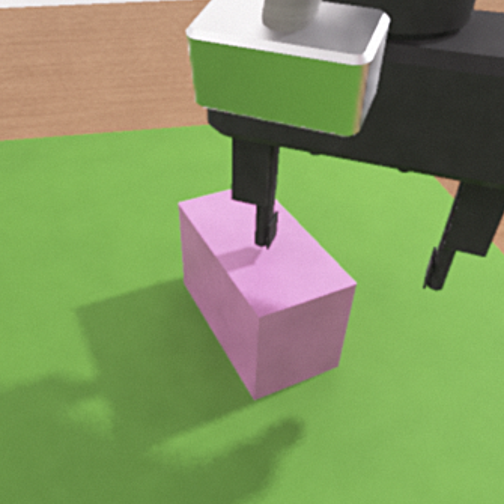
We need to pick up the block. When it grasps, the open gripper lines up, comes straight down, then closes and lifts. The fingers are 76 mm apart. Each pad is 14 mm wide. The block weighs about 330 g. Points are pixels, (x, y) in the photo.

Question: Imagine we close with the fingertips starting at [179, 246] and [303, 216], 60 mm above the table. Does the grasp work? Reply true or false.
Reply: true
